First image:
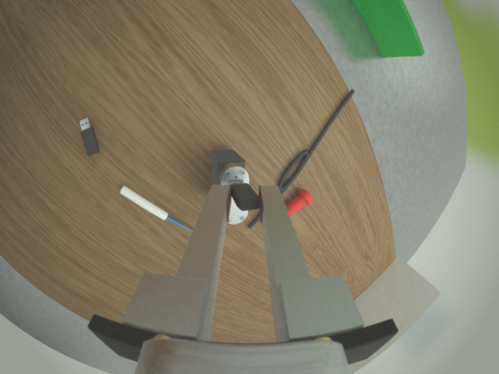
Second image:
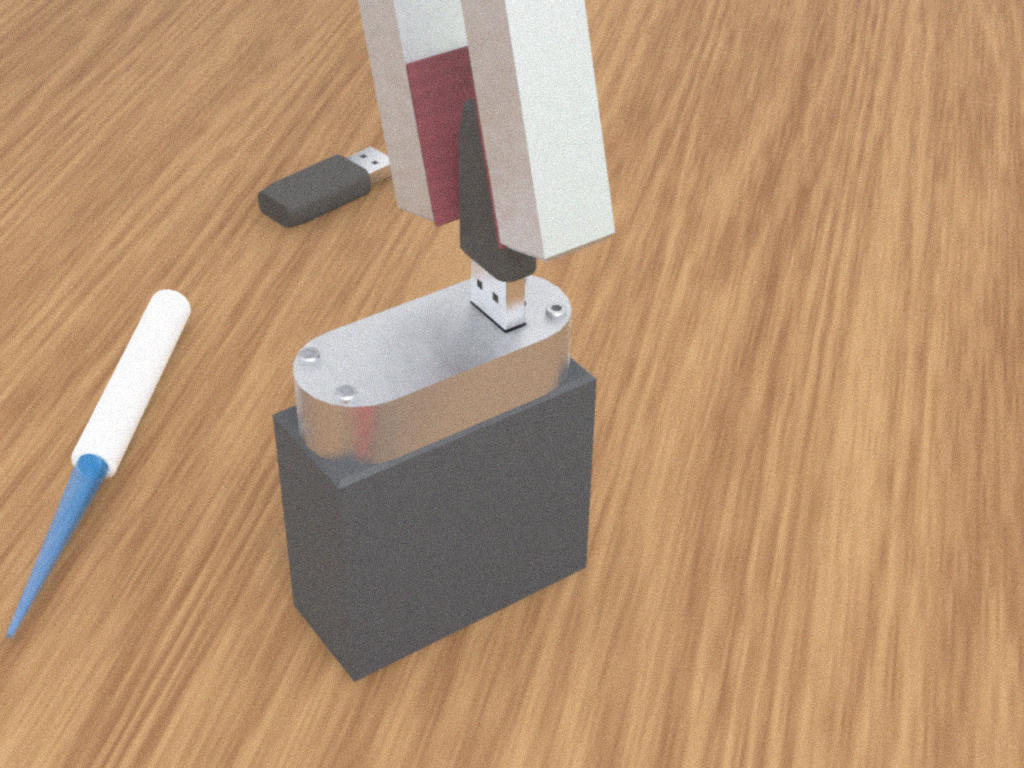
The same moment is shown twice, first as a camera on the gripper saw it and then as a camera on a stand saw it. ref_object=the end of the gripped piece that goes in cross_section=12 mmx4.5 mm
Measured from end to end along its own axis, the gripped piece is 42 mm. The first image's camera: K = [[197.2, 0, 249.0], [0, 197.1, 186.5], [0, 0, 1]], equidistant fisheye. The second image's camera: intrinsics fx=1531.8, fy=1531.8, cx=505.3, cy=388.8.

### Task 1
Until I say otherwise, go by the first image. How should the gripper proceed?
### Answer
It's lined up and straight, so push it straight in.
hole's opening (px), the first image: x=235, y=182
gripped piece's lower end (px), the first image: x=235, y=182
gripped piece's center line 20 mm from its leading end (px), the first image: x=241, y=192
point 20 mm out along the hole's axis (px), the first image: x=242, y=192
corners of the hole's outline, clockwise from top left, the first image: x=228, y=180, x=243, y=179, x=243, y=185, x=228, y=186
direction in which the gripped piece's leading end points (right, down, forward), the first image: [-0.30, -0.38, 0.88]
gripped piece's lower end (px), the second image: x=497, y=311
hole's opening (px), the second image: x=498, y=313
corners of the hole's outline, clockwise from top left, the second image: x=468, y=301, x=490, y=293, x=528, y=325, x=505, y=334
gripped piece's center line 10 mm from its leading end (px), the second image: x=497, y=268
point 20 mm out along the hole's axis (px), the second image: x=498, y=224
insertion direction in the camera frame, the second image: [-0.01, 0.79, 0.62]
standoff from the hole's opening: 0 mm
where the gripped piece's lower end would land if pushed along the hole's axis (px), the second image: x=497, y=312
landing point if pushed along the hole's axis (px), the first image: x=235, y=182
